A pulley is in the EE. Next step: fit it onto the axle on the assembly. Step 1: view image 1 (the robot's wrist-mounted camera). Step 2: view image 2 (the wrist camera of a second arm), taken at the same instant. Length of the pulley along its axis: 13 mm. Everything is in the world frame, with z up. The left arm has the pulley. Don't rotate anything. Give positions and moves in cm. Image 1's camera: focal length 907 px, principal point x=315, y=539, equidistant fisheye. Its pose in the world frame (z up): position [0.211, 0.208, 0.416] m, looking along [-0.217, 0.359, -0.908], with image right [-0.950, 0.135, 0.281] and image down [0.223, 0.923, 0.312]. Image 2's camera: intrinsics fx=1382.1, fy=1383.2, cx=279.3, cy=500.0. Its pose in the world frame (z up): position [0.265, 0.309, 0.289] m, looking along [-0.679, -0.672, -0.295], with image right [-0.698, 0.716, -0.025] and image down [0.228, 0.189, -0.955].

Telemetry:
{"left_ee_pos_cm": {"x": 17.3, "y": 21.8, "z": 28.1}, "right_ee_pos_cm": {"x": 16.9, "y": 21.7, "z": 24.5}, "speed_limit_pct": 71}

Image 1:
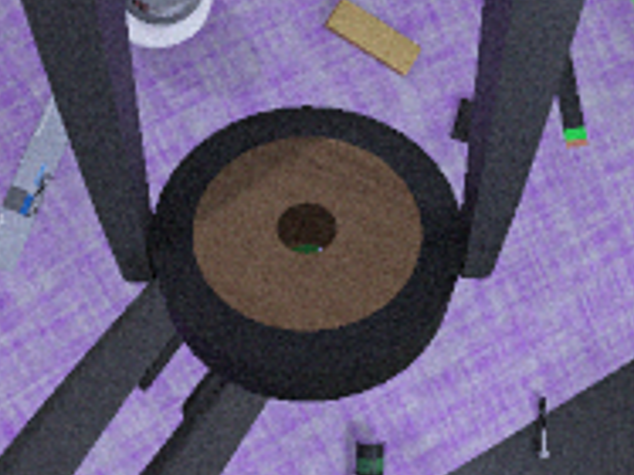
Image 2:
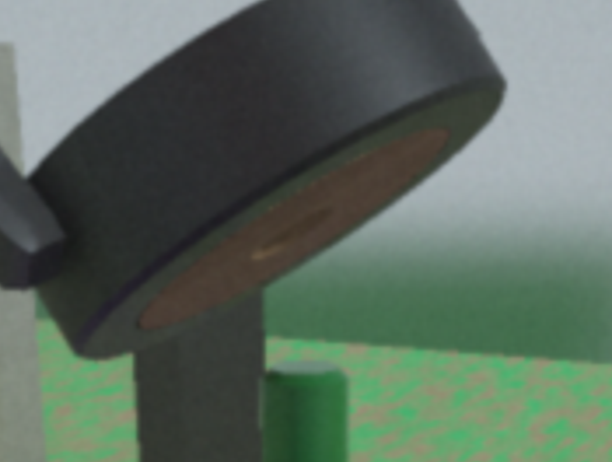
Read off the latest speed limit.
71%
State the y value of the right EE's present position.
21.7
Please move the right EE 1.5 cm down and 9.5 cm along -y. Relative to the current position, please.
{"x": 0.0, "y": -9.5, "z": -1.5}
